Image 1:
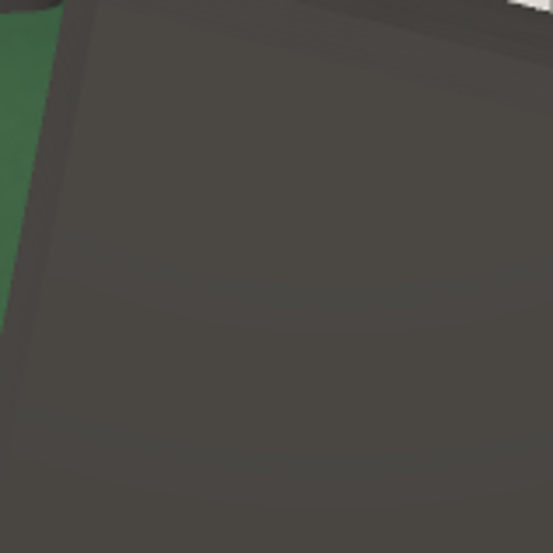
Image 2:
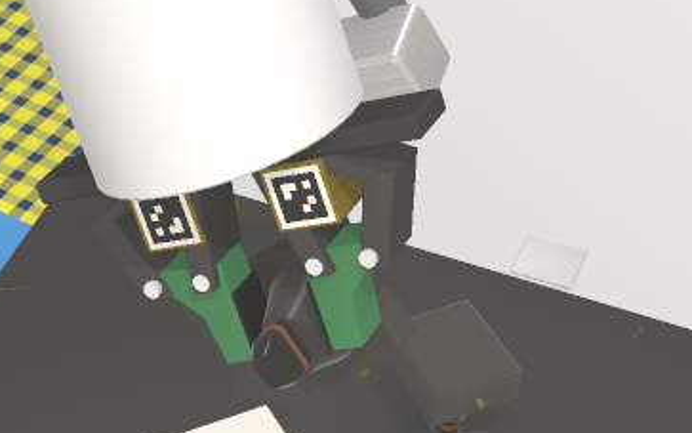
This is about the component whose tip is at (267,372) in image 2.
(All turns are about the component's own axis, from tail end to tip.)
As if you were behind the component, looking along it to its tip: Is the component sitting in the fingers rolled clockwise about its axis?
yes
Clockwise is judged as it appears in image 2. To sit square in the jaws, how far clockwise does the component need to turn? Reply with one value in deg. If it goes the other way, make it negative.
+17
